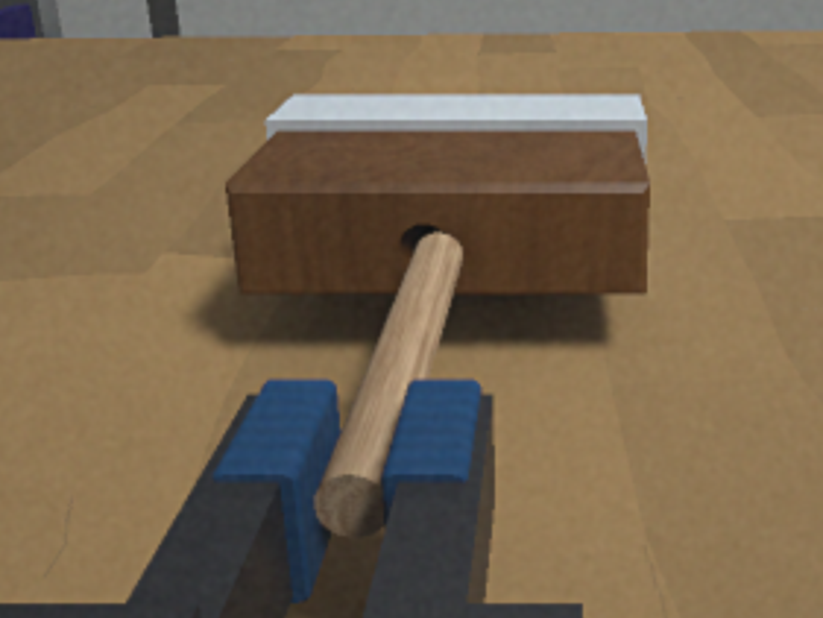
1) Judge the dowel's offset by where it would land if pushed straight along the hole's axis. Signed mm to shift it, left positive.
3.3 mm

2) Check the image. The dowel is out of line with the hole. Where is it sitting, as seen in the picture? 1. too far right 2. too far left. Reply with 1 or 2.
1
